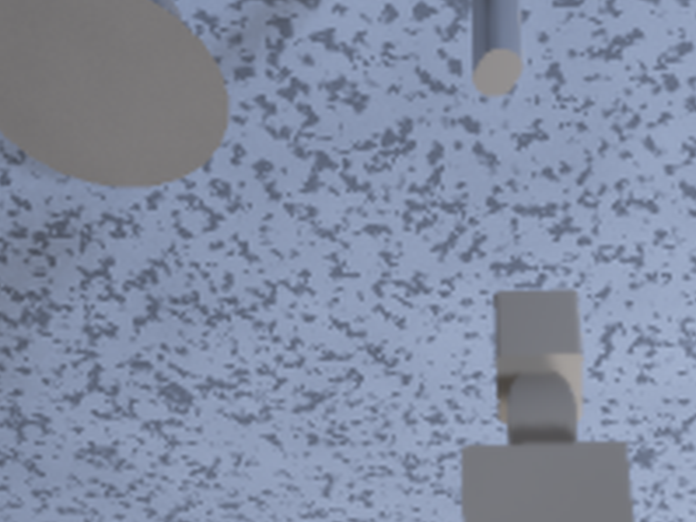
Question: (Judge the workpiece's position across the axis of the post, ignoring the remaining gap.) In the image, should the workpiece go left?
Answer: Yes

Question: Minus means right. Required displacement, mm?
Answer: 3.6 mm

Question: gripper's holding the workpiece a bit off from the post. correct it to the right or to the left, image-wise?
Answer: to the left

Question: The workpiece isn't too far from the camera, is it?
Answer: Yes, it is.

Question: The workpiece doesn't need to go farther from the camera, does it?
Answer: No, it doesn't.

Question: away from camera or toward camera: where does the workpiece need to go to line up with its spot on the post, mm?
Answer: toward camera, 3.4 mm

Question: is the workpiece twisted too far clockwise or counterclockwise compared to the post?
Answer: counterclockwise

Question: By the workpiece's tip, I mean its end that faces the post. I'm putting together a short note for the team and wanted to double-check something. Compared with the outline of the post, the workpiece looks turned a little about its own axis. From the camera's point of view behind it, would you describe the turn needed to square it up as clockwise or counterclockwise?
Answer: Clockwise

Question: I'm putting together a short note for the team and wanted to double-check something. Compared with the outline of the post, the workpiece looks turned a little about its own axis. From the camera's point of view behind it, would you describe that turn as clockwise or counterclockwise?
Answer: Counterclockwise
